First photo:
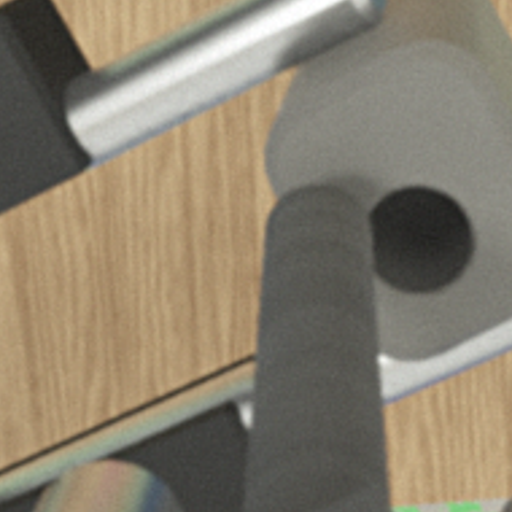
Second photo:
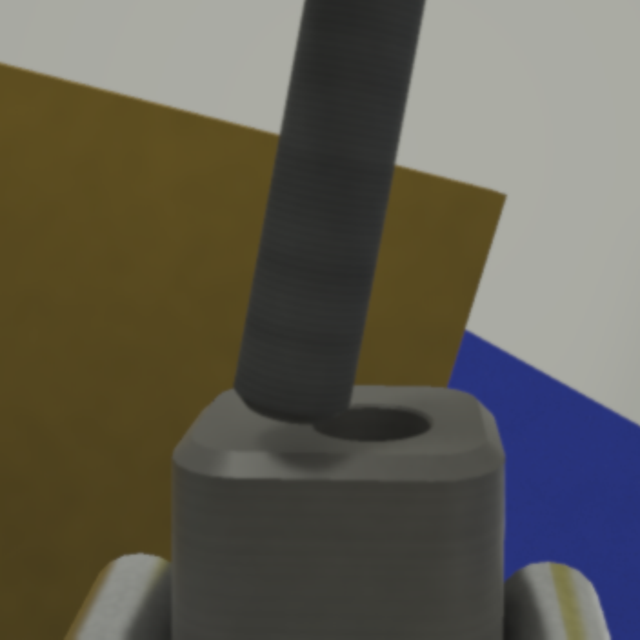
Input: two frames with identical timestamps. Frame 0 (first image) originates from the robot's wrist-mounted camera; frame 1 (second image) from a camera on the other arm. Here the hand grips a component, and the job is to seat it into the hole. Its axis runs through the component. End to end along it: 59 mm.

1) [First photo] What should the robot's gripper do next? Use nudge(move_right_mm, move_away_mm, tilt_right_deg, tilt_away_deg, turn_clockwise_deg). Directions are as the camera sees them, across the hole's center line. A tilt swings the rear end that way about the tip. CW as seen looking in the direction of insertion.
nudge(9.4, 1.1, -6, -8, 0)
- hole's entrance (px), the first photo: (417, 241)
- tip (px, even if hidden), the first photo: (317, 226)
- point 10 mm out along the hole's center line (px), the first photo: (415, 282)
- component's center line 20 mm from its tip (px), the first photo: (317, 351)
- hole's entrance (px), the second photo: (371, 421)
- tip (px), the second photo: (289, 408)
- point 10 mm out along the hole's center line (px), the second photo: (372, 310)
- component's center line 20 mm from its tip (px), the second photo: (333, 170)
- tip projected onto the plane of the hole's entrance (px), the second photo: (289, 445)
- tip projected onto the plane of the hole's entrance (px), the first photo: (320, 215)

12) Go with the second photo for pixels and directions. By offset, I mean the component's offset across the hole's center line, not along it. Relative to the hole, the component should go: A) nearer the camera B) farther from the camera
B

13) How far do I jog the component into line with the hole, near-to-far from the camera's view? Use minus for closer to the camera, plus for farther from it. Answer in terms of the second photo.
+6.3 mm
